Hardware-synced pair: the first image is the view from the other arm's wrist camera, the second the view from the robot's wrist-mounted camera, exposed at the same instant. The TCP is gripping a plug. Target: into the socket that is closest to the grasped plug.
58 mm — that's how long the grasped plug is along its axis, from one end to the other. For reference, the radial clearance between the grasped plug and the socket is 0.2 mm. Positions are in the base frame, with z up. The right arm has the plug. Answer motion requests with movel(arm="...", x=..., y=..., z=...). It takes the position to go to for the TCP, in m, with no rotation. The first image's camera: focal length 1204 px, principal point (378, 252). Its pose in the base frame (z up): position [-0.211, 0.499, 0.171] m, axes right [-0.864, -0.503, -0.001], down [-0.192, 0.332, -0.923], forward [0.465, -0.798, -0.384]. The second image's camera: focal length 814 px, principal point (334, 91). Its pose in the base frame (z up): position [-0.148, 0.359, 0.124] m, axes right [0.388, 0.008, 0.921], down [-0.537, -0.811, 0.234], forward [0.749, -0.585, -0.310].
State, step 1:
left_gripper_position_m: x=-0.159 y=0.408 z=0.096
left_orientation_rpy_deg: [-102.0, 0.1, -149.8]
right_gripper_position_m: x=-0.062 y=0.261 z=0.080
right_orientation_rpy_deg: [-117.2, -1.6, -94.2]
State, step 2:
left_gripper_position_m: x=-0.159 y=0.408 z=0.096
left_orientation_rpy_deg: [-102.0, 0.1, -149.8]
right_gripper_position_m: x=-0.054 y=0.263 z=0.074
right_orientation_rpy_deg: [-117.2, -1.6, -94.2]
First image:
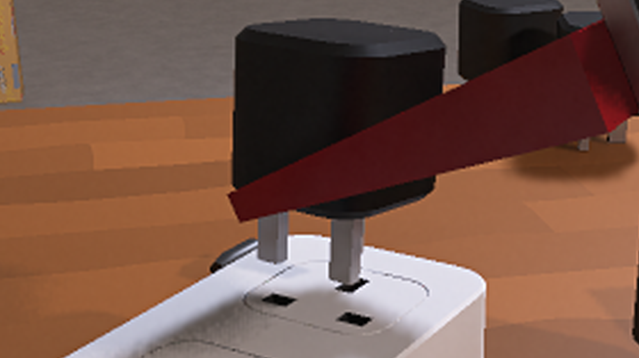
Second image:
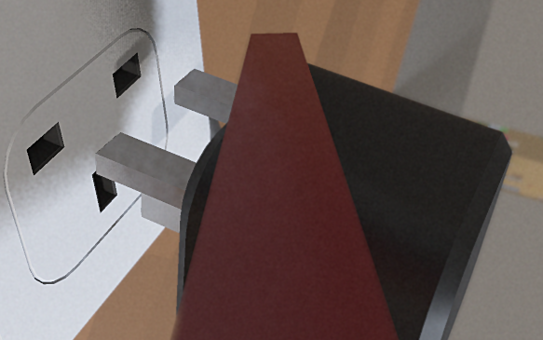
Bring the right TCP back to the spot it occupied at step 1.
movel(arm="right", x=-0.062, y=0.261, z=0.080)
